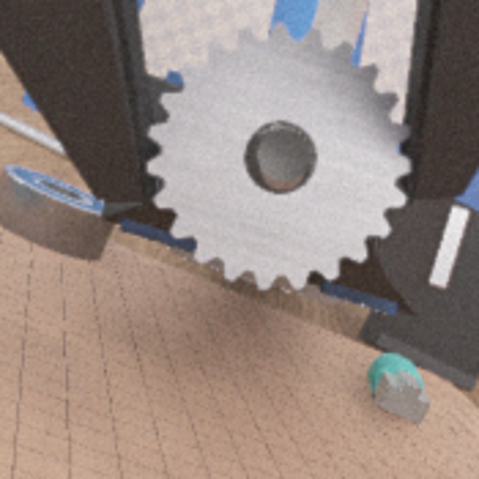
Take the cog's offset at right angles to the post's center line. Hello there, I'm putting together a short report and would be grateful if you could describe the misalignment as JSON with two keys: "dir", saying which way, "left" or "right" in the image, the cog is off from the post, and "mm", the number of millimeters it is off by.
{"dir": "left", "mm": 0.6}
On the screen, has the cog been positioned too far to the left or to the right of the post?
It has been positioned too far to the left.
